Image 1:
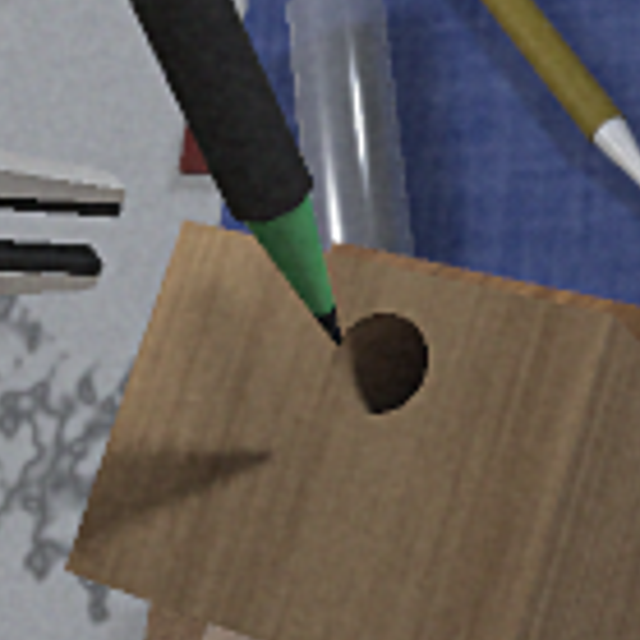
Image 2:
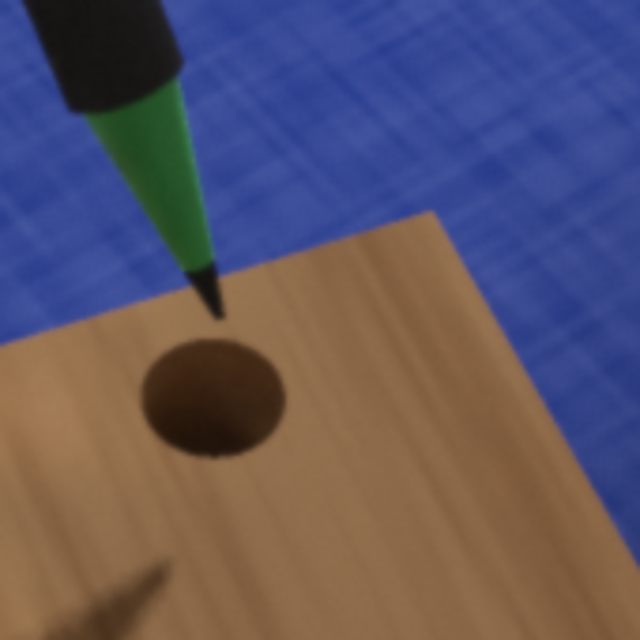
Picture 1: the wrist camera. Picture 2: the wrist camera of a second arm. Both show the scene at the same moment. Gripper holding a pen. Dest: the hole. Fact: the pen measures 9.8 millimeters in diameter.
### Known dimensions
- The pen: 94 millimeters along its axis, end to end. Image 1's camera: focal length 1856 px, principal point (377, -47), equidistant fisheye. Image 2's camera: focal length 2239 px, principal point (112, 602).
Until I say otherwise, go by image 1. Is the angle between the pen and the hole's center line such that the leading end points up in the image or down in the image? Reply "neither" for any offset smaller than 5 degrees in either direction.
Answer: down
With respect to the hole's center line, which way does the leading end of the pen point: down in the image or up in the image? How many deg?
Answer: 33.2 degrees down
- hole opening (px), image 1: (379, 363)
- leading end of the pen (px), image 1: (338, 341)
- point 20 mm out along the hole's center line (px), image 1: (310, 321)
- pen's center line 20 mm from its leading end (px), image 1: (276, 208)
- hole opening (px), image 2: (213, 397)
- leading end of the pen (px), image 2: (220, 317)
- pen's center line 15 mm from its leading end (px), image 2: (155, 159)
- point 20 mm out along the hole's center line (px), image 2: (221, 254)
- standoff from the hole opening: 12 mm
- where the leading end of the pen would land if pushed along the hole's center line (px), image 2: (215, 400)
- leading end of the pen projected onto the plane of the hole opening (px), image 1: (378, 366)
